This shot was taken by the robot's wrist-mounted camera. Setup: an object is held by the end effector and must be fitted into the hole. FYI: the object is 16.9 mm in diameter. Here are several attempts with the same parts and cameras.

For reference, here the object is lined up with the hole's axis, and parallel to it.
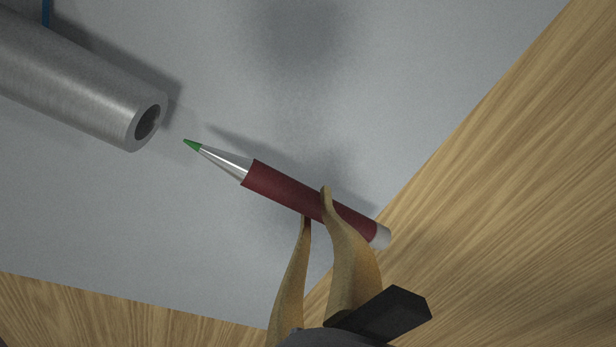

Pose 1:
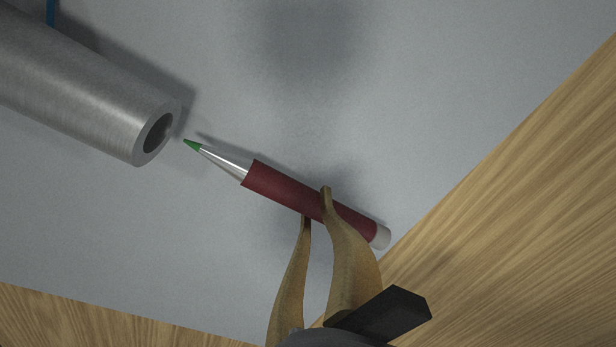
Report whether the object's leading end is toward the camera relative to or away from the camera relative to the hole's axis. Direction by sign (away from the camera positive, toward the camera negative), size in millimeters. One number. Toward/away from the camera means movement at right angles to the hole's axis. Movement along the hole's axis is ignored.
18

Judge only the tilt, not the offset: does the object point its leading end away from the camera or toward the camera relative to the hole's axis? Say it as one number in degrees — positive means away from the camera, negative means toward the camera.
-1.6

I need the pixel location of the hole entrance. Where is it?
[158, 133]

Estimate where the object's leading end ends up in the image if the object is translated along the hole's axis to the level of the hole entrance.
[172, 134]
